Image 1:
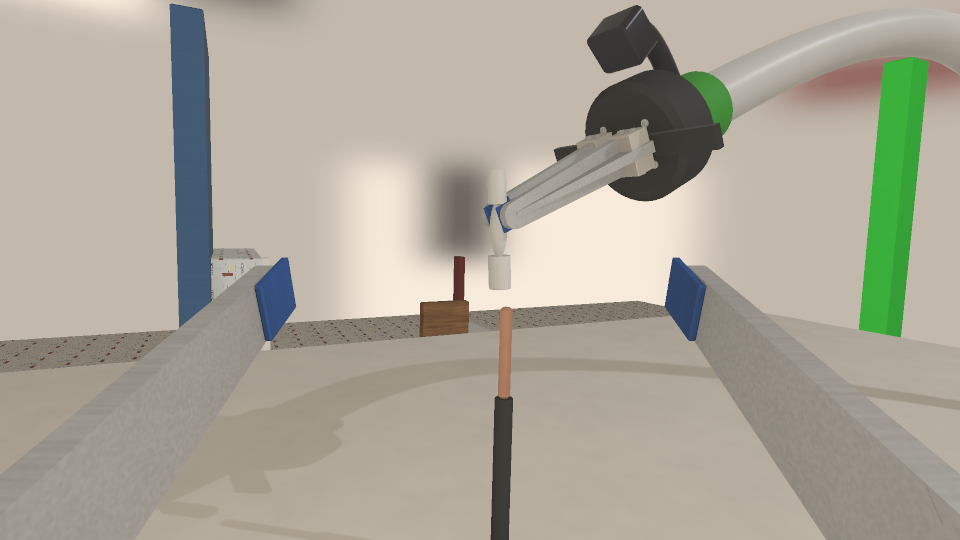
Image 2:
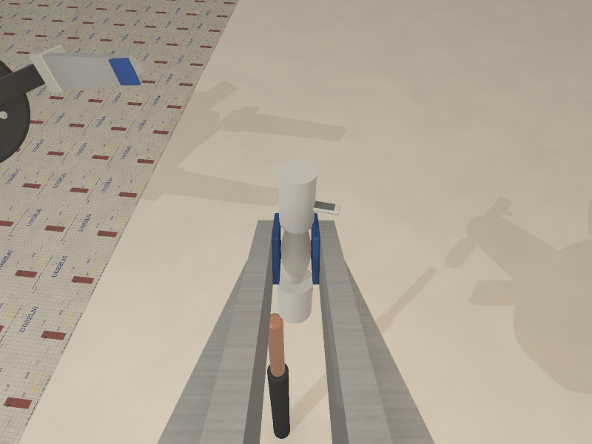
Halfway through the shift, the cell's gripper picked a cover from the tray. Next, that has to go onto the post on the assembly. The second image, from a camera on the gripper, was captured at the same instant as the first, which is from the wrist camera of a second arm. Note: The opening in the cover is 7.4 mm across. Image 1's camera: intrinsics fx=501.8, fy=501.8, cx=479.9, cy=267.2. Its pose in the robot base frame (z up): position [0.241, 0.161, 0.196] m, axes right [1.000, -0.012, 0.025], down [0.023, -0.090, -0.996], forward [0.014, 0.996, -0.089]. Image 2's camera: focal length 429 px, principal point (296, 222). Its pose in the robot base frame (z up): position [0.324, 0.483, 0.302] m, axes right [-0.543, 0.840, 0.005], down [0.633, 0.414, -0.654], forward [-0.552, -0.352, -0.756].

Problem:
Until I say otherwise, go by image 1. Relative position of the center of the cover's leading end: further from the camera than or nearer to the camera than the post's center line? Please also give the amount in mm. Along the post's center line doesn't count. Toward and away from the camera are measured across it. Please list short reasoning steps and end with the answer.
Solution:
Image 1: leading end at (500, 288), post at (506, 307)
Image 2: leading end at (294, 309), post at (274, 319)
Let g be the gap along the axis, d the offset away from image 1's camera, and s the offset to the right in image 1
s ≈ -3.9 mm
In image 1 it looks 10.5 mm out along the axis: 0.99 g + 0.17 d = 10.5
In image 2 it looks 7.7 mm across the axis (right is positive): 0.75 d - 0.67 s = 7.7
Solving: g = 9.4 mm, d = 6.8 mm
Answer: further, 6.8 mm
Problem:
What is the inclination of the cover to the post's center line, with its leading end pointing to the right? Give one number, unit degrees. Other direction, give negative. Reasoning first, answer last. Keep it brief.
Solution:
Leading end at (500, 288)
50 mm back along its center line: (497, 198)
If it were straight, that would be at (502, 198)
The difference has a component of 5.1 px to the left
At about 1.82 px/mm, that's 5.1 / 1.82 = 2.8 mm
Its top leans asin(2.8 / 50) = 3° that way, so its leading end points to the right
Answer: +3
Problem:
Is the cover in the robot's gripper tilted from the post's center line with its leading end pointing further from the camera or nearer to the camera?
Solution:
further
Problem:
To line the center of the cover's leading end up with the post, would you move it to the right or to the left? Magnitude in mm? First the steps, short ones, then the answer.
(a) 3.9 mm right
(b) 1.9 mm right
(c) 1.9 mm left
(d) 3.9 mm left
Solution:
Leading end at (500, 288), post at (506, 307)
Gap along the axis ≈ 9.5 mm
Pushed straight on, it lands at (499, 305)
Its miss has a component of 7.0 px to the left
Scale that way ≈ 1.8 px/mm
Offset = 7.0 / 1.8 = 3.9 mm
Answer: a
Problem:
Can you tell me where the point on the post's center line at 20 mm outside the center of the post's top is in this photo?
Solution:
(507, 271)
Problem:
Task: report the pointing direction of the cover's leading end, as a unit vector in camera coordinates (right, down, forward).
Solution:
[0.03, 0.99, 0.12]
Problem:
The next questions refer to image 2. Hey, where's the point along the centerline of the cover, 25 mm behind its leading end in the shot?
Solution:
(295, 267)
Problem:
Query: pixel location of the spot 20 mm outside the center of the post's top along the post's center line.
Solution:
(272, 292)
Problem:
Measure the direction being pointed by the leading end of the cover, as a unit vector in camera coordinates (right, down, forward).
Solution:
[-0.02, 0.70, 0.71]
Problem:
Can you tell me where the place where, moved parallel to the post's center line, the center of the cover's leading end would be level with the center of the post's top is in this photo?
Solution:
(294, 321)
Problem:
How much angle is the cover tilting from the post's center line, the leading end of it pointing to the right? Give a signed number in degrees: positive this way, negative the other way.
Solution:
-1
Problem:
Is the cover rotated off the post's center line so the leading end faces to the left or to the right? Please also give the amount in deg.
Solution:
left, 1°
